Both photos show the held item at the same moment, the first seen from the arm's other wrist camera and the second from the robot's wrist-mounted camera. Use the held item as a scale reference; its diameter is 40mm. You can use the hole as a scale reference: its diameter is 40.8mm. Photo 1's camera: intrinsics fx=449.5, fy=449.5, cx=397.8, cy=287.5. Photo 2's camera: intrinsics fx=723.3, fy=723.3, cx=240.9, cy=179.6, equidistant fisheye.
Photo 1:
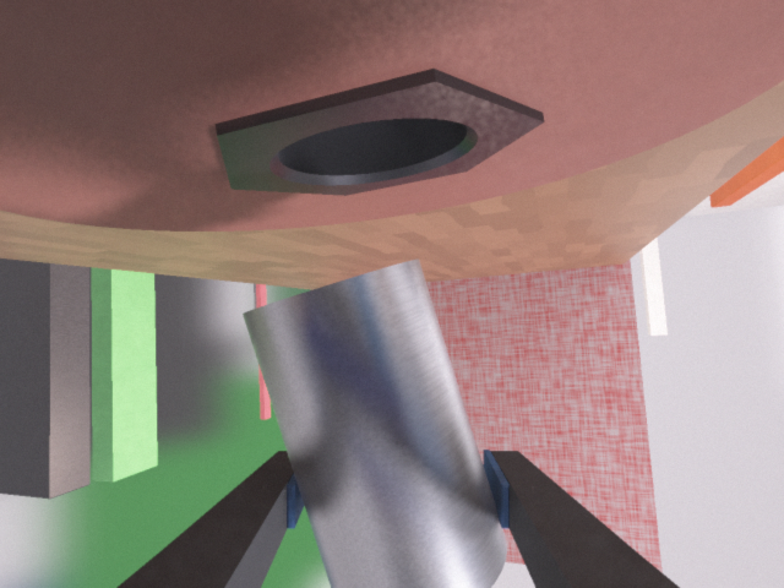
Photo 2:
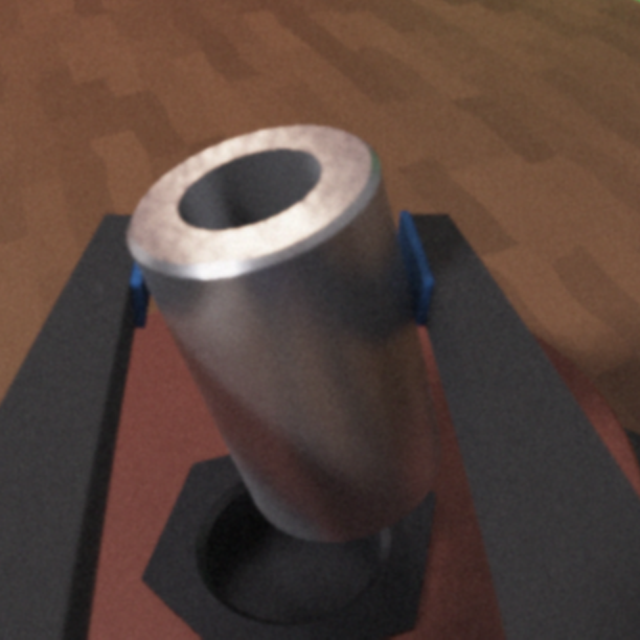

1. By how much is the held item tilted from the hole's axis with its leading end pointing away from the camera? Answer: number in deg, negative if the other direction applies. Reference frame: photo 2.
-1
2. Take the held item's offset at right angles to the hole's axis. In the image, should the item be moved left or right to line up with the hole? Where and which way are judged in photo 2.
Left
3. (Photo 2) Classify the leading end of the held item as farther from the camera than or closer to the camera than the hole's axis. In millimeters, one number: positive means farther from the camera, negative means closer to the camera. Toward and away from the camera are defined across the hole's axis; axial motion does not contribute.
1.3
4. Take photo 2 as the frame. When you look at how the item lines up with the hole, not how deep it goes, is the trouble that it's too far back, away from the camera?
Yes
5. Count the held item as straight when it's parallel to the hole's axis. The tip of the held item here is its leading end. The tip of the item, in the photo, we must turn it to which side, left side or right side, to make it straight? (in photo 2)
left
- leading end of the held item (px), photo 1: (333, 286)
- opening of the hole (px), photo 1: (375, 158)
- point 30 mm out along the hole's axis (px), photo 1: (395, 294)
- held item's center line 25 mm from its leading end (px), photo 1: (366, 392)
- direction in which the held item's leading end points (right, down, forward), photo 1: [-0.30, -0.95, -0.02]
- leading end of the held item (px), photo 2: (344, 459)
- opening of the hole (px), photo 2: (291, 540)
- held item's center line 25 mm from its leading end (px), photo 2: (315, 377)
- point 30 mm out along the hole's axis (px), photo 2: (277, 462)
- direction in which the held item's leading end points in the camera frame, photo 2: [0.30, 0.84, 0.45]
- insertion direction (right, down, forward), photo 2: [0.15, 0.86, 0.48]
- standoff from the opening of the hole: 26.2 mm
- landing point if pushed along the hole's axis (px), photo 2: (349, 527)
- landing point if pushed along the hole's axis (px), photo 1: (315, 169)
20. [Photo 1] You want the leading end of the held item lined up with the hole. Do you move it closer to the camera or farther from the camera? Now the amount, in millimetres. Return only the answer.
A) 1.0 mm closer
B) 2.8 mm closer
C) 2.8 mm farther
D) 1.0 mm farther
B
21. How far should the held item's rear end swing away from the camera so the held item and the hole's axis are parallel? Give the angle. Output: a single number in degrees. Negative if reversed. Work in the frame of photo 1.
0
